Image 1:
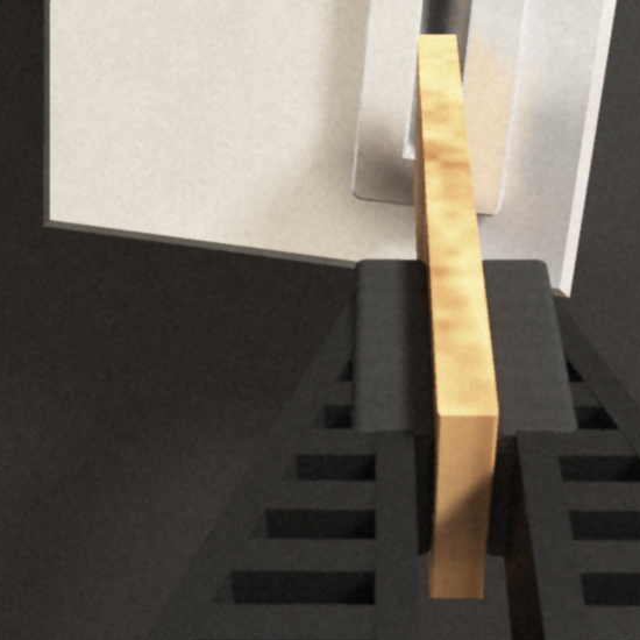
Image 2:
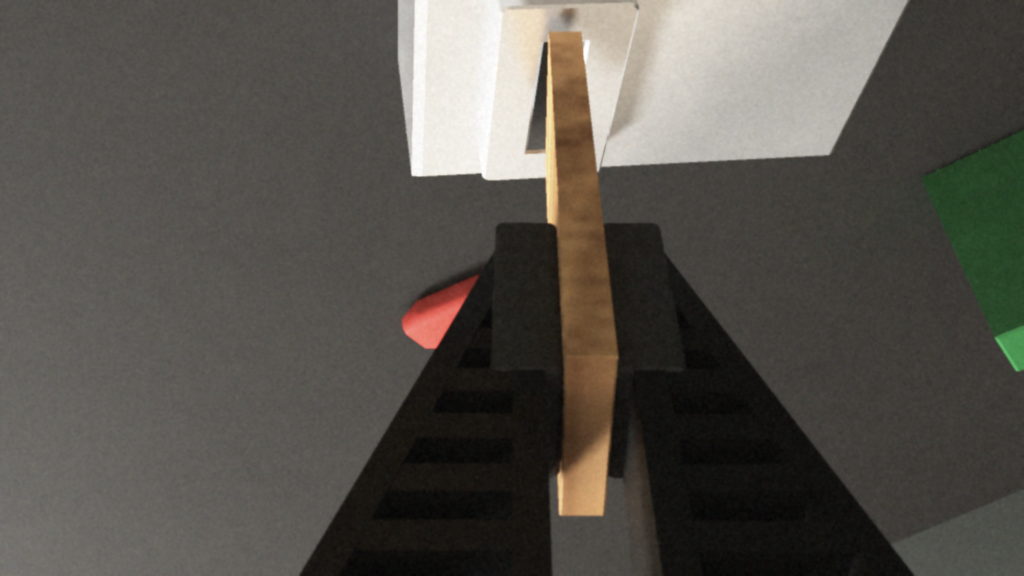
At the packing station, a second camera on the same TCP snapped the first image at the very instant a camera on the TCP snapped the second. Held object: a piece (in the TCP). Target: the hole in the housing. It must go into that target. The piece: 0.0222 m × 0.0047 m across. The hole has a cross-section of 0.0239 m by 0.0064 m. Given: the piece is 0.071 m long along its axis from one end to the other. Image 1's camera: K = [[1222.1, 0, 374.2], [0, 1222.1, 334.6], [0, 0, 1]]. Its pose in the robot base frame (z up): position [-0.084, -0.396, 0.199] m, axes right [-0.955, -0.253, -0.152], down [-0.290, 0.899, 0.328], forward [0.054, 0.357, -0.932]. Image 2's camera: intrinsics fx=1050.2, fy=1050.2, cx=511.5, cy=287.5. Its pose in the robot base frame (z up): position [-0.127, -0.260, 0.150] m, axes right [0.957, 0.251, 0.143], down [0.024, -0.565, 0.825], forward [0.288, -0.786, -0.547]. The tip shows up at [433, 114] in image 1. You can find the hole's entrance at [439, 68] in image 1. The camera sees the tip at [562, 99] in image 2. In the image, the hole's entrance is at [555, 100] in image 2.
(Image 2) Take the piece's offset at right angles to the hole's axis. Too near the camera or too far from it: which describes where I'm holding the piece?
Too near the camera.
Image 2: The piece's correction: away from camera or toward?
Away from the camera.
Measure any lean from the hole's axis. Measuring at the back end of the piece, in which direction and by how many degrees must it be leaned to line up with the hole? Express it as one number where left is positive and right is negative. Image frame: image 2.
-4°
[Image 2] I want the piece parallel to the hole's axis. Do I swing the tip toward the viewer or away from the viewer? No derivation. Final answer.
Toward
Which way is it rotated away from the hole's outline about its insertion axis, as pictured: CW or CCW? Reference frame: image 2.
CCW
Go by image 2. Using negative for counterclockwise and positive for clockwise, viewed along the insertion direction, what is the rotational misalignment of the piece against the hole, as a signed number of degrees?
-4°
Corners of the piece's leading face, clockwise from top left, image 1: [417, 34], [455, 34], [448, 188], [413, 188]
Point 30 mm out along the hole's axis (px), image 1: [411, 102]
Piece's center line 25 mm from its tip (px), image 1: [441, 218]
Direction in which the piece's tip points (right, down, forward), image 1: [0.00, -0.61, 0.79]
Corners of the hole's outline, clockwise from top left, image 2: [544, 44], [586, 42], [565, 150], [527, 152]
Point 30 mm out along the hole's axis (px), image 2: [590, 254]
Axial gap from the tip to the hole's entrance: 5.0 mm
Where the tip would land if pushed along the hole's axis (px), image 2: [557, 76]
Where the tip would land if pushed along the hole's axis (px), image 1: [437, 108]
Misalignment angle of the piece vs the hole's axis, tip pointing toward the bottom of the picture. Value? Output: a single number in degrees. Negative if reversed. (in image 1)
-19
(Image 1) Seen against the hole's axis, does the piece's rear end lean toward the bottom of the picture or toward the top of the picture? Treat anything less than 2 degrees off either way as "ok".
Down
